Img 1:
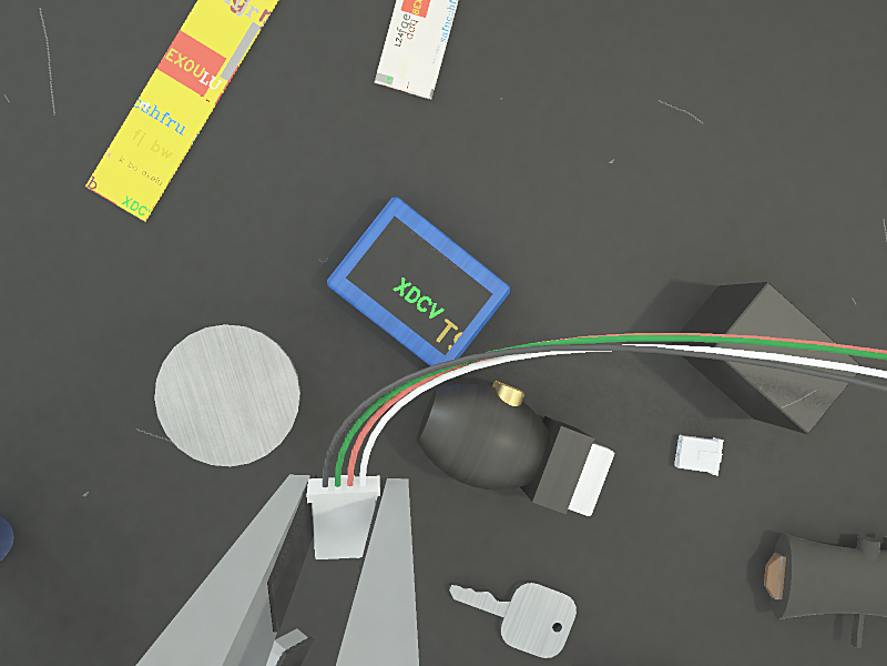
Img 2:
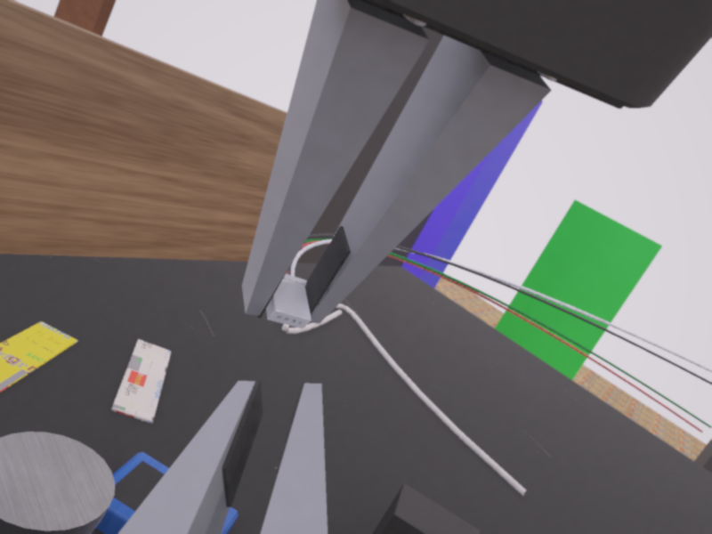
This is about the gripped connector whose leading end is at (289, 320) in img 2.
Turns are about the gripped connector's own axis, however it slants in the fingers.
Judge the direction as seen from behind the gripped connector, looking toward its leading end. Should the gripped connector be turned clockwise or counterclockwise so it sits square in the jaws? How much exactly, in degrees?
9° clockwise
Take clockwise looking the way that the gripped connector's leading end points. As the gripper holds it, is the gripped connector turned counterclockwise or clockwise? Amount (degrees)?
9° counterclockwise
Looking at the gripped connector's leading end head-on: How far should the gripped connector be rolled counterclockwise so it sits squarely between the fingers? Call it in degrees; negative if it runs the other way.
9
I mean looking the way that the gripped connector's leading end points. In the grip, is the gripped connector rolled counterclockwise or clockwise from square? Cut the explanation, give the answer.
Counterclockwise
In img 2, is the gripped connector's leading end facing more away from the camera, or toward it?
Toward
